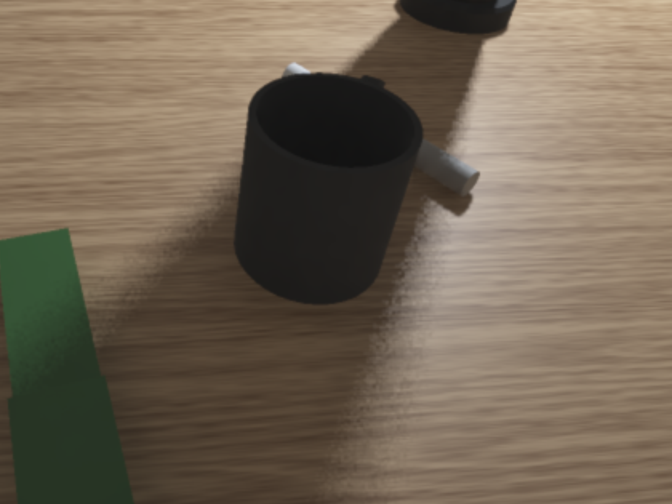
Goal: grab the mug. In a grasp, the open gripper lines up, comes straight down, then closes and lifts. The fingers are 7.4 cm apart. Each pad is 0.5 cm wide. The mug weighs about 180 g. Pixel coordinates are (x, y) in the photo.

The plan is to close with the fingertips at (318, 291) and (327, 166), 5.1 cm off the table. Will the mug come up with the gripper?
Yes.
